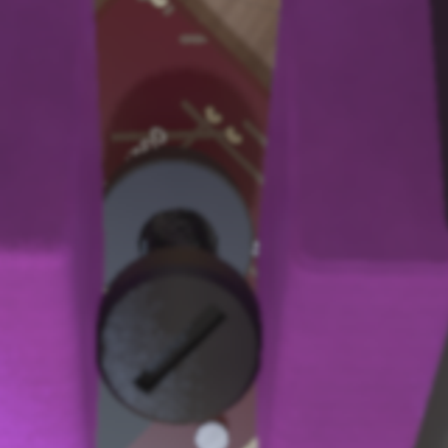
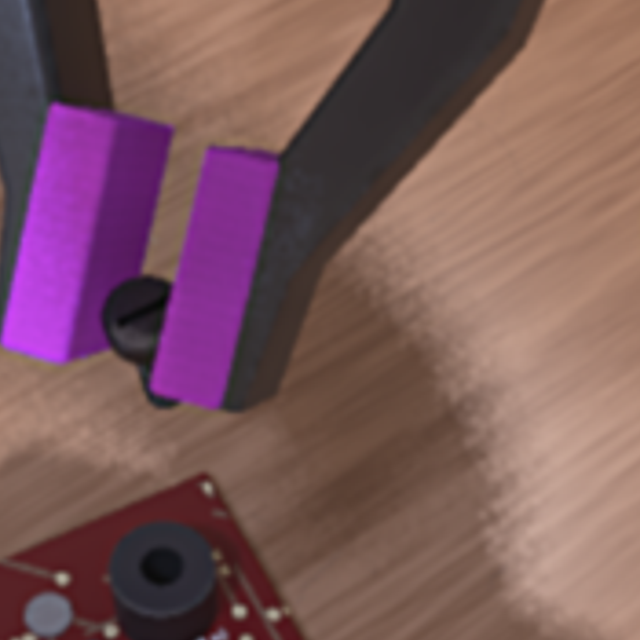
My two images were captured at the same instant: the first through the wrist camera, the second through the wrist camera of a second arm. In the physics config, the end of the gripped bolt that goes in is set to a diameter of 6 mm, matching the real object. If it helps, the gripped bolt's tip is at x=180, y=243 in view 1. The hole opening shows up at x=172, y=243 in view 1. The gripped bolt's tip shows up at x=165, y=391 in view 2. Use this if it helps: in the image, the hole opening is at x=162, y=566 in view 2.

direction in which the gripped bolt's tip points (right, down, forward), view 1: [0.01, -0.48, 0.88]
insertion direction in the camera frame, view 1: [-0.01, -0.34, 0.94]
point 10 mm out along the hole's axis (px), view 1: x=173, y=260
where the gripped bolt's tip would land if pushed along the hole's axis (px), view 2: x=177, y=533
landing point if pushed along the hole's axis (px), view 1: x=174, y=180
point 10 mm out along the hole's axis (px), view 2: x=158, y=535

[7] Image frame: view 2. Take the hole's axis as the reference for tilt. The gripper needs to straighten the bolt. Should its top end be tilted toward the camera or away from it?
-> away

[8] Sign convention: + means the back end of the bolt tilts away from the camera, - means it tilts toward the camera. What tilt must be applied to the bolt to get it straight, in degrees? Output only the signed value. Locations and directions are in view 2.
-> +7
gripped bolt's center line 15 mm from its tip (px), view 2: x=152, y=340
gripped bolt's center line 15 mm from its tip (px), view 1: x=179, y=309

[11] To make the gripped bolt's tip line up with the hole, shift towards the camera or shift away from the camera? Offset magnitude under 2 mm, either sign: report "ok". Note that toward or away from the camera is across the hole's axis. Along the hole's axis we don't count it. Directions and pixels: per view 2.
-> towards
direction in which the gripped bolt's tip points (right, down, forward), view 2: [0.10, 0.38, 0.92]
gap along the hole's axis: 40.0 mm

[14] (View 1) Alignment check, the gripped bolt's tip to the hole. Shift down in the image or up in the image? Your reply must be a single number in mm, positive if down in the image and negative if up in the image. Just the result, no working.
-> 6.4
